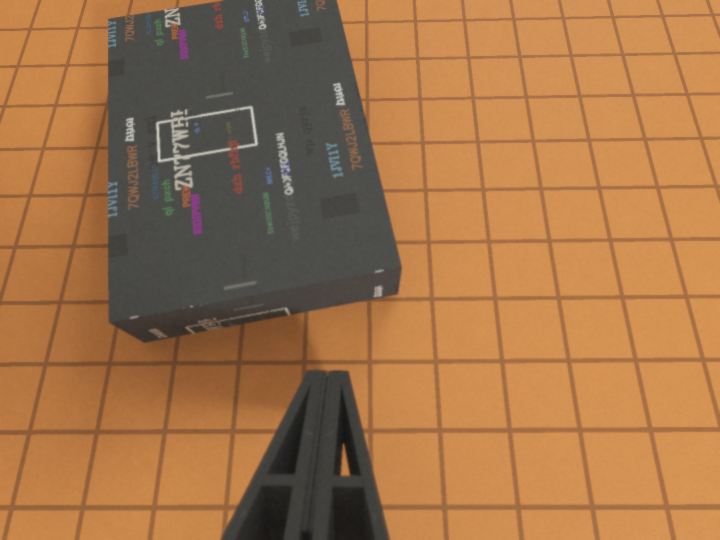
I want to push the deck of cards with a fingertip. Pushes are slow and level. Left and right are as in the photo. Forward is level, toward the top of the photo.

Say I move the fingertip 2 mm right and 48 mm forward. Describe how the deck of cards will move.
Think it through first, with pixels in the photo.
The push goes from [329, 399] to [341, 213].
In the photo, it goes mostly up.
The center of mass is at [245, 149].
The push's line passes right of the center of mass.
Pushing up, right of the center of mass, turns it counterclockwise.
Answer: It slides, and turns counterclockwise by about 15° (seen from above).

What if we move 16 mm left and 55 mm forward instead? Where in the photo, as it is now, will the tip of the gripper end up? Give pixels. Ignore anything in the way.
[276, 191]
